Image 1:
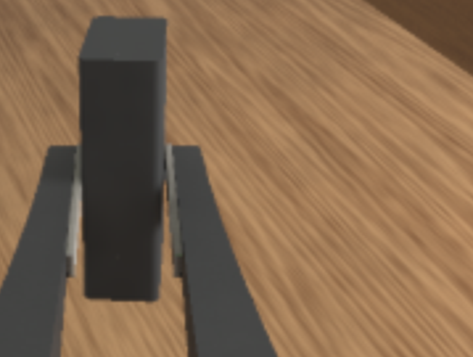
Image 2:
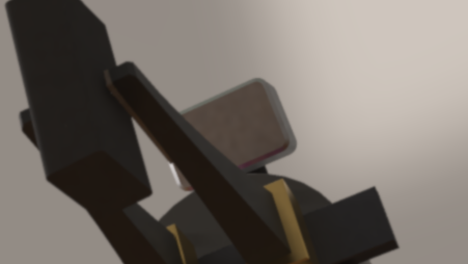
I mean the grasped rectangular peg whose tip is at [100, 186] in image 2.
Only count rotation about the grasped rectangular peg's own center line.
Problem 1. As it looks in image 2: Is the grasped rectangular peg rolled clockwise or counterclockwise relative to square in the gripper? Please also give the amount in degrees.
4° counterclockwise

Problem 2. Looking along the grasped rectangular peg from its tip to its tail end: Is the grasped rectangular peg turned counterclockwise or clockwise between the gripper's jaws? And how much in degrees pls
4° counterclockwise

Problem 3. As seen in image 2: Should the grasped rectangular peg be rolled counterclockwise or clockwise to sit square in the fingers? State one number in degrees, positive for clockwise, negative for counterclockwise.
+4

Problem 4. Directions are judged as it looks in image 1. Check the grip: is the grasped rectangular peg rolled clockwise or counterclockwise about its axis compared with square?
clockwise
